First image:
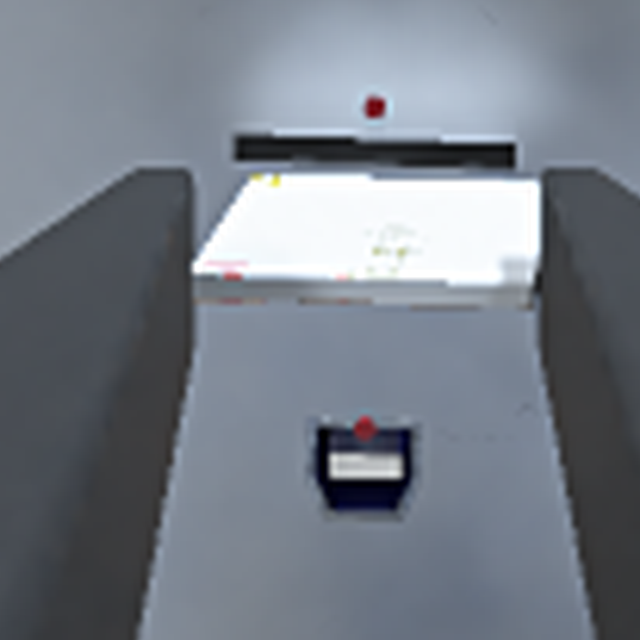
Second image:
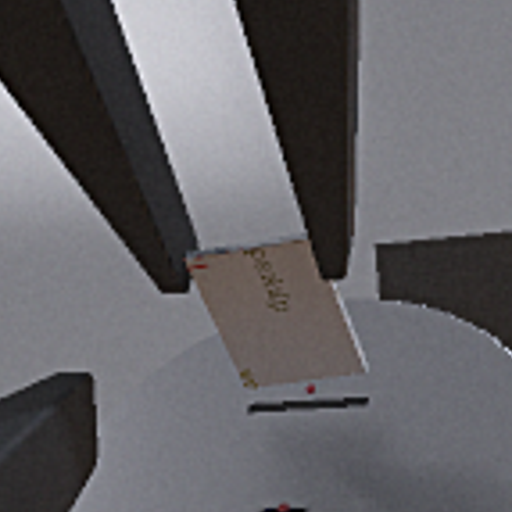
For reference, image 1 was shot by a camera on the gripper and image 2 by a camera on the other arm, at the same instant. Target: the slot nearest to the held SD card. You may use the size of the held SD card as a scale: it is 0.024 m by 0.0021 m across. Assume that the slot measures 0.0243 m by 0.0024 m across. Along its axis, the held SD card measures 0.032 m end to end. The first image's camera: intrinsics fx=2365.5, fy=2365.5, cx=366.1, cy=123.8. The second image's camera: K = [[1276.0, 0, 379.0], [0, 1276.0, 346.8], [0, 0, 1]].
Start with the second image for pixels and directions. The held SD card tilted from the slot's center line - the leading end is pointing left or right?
right

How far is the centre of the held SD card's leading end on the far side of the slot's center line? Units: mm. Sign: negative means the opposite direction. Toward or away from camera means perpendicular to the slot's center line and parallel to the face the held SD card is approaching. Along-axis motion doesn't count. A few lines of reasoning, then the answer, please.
The second image: leading end at [306, 378], slot at [307, 405]
The first image: leading end at [398, 191], slot at [373, 152]
Let g be the gap along the axis, d the offset away from the second image's camera, and s the offset to the right in the second image
s ≈ 1.7 mm
In the second image it looks 4.8 mm out along the axis: 0.72 g + 0.69 d = 4.8
In the first image it looks 2.9 mm out along the axis: 0.25 g - 0.84 d - 0.48 s = 2.9
Solving: g = 8.5 mm, d = -1.9 mm
Final answer: -1.9

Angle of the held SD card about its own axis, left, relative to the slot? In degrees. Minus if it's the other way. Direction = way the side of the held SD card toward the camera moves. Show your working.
Across its leading end, its midline runs from [247, 386] to [367, 369]
Matched to the slot, that would run from [247, 384] to [367, 371]
So it's rolled about 2° right
Final answer: -2

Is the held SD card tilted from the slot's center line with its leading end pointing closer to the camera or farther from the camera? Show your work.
If it were straight, the held SD card would be seen about 47° from end-on
It's seen about 51° from end-on
Its tail end leans 51 - 47 = 4° farther from the camera, so its leading end points closer to the camera
Final answer: closer
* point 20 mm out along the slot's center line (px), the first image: [365, 216]
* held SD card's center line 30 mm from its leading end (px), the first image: [363, 283]
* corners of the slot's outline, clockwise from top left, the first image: [232, 133], [515, 144], [514, 171], [232, 160]
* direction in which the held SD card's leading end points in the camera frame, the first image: [0.09, -0.19, 0.98]
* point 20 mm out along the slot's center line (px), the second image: [278, 331]
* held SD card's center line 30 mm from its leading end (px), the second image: [252, 254]
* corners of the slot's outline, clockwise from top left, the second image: [249, 403], [368, 396], [367, 406], [246, 413]
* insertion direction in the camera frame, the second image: [0.22, 0.70, 0.68]
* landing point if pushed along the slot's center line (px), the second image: [318, 408]
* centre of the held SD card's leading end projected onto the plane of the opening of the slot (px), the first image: [400, 164]

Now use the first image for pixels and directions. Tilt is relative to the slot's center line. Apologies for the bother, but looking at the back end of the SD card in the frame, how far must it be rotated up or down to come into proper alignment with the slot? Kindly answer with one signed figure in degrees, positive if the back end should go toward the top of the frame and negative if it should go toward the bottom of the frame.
-3°

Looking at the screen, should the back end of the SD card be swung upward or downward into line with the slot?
downward
